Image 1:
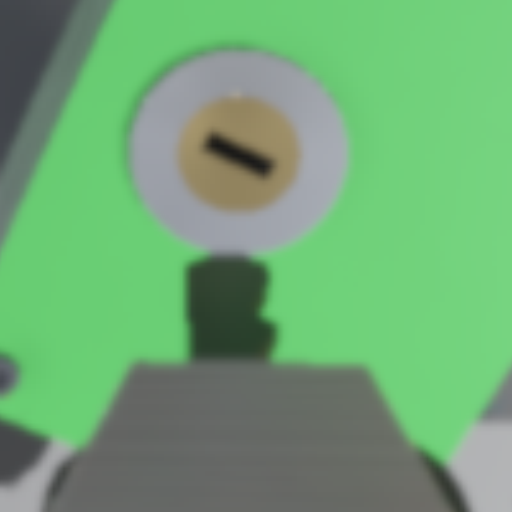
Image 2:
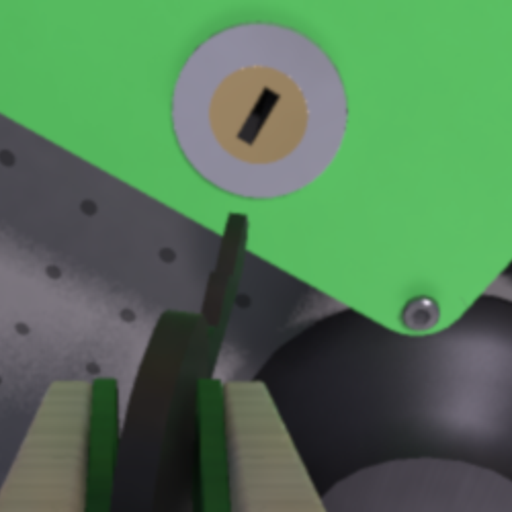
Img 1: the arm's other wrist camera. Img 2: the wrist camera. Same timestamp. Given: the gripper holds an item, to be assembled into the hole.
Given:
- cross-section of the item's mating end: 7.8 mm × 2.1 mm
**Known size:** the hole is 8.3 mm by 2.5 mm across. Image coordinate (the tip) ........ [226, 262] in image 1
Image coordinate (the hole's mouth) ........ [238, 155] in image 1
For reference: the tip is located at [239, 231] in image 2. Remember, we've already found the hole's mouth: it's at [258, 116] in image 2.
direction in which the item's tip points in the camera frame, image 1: [-0.06, -0.57, 0.82]
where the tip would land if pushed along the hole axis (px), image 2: [271, 125]
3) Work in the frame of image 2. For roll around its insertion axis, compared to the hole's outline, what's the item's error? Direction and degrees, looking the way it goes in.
Counterclockwise 25°
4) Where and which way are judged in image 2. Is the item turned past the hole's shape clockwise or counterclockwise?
counterclockwise
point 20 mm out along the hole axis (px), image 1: [237, 213]
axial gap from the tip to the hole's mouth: 28 mm
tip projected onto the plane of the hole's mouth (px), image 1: [229, 171]
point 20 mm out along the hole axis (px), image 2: [234, 187]
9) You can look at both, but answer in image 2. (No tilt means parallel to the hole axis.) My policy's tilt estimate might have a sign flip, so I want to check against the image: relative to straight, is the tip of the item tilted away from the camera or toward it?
The tip is tilted away from the camera.
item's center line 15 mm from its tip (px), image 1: [233, 329]
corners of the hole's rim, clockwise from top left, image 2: [264, 85], [281, 95], [251, 145], [235, 137]
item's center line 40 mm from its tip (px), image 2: [175, 439]
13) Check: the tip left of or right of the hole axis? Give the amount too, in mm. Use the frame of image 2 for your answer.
right, 2 mm
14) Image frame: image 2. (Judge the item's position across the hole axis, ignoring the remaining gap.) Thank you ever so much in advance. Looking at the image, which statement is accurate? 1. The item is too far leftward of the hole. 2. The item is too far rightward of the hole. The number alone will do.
2
